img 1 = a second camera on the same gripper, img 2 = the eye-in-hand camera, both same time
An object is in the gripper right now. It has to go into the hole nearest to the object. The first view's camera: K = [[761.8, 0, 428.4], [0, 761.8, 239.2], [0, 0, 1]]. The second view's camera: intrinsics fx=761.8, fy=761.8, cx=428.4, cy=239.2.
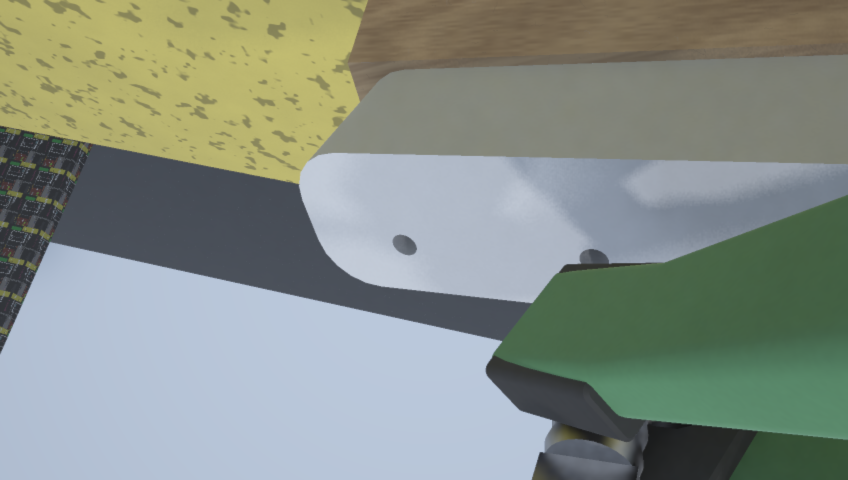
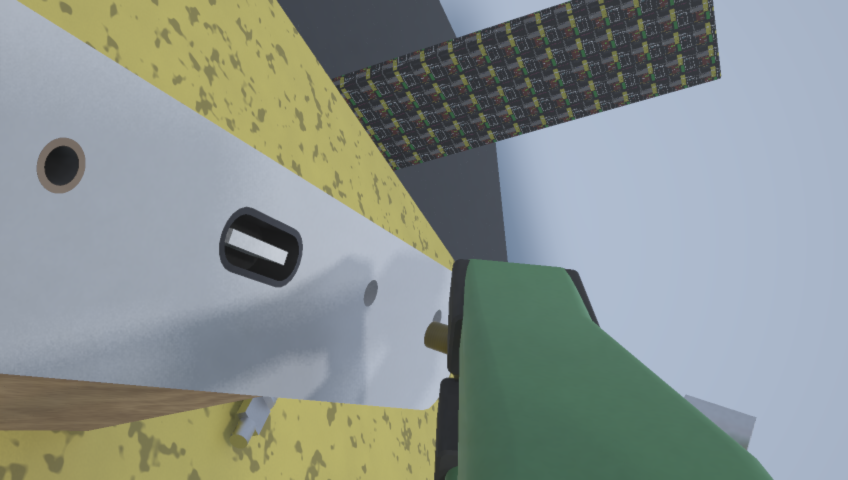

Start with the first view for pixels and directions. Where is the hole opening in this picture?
(594, 260)

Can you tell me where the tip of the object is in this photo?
(624, 319)

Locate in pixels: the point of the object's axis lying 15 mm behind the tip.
(607, 391)

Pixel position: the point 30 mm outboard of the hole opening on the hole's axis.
(548, 384)

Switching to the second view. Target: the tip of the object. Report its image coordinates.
(430, 334)

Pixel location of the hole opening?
(370, 293)

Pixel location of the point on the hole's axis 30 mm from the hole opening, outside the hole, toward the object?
(512, 334)

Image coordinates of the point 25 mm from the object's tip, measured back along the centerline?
(563, 379)

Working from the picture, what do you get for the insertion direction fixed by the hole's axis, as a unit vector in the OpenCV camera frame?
[-0.89, -0.22, 0.39]

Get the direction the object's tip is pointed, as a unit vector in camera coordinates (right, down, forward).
[-0.86, -0.24, 0.45]

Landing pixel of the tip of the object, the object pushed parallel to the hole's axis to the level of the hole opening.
(342, 307)

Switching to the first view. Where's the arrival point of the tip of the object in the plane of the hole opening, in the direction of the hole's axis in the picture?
(646, 245)

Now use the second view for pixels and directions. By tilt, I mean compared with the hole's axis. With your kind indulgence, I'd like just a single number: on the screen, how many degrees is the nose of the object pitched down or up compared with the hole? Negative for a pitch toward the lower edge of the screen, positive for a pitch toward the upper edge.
+2°

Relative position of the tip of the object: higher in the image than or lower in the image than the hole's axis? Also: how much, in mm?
4 mm lower

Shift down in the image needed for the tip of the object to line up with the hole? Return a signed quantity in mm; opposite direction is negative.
-4

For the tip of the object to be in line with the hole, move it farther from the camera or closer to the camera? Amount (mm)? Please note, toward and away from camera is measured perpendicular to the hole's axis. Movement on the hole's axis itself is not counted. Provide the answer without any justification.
10 mm farther

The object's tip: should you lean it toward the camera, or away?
toward

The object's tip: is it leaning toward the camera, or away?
away
